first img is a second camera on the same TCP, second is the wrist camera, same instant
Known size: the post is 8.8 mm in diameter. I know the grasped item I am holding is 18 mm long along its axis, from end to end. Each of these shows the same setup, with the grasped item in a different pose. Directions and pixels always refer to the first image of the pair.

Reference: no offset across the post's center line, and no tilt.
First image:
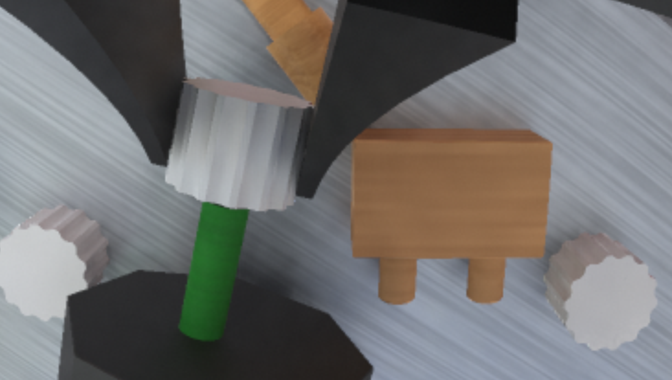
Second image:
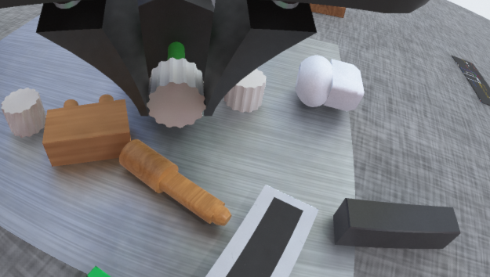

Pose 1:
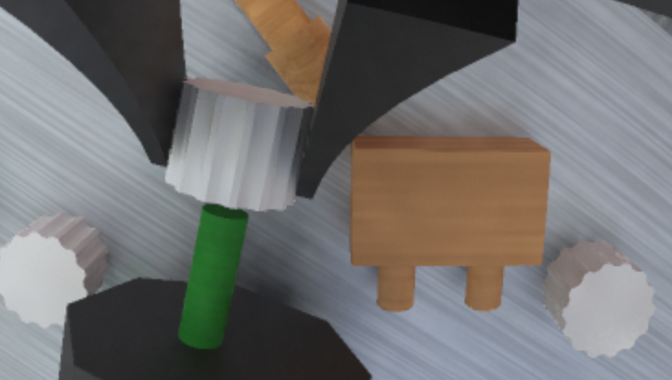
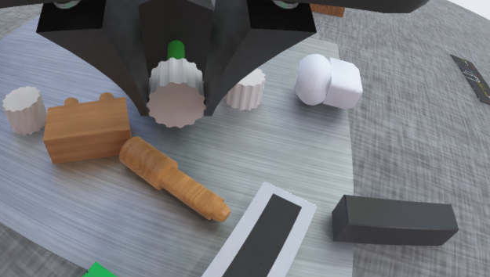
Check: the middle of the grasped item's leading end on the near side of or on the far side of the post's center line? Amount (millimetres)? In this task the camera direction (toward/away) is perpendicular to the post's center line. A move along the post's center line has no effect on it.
0.0 mm
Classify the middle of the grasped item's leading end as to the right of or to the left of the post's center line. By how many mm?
0.1 mm left
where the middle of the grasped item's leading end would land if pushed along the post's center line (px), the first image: (225, 211)

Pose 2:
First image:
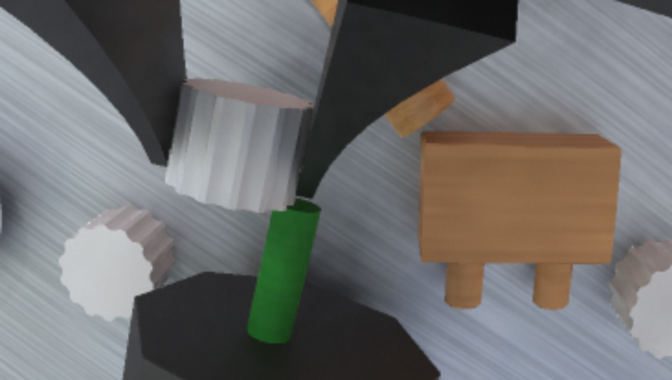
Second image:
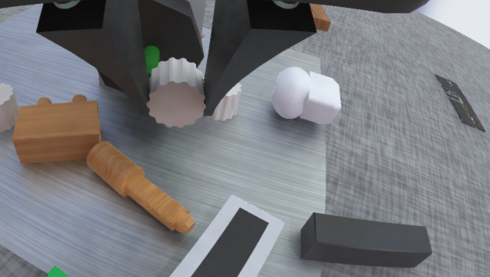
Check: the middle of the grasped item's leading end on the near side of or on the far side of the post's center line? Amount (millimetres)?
0.1 mm to the far side
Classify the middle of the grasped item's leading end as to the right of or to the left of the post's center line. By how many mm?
12.8 mm left
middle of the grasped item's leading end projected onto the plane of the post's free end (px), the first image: (229, 190)

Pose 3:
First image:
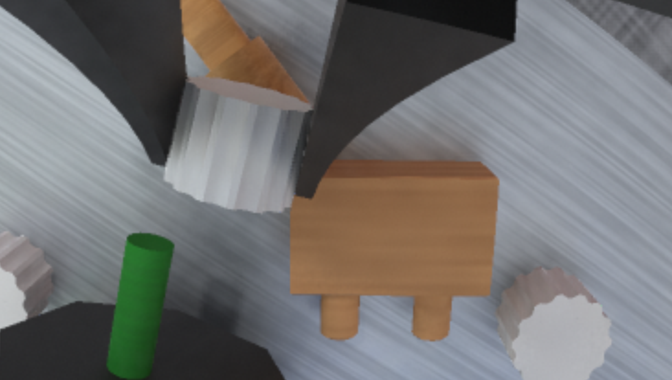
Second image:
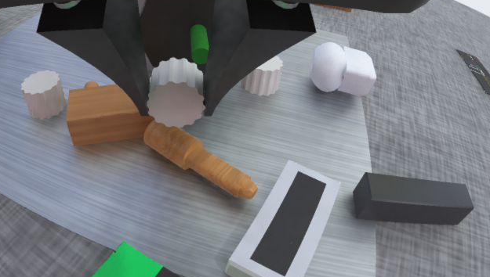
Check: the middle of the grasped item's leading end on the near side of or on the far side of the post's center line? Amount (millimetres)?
4.8 mm to the far side
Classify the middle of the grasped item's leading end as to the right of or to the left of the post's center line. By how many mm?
12.0 mm right
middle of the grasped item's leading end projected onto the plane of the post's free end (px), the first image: (215, 245)
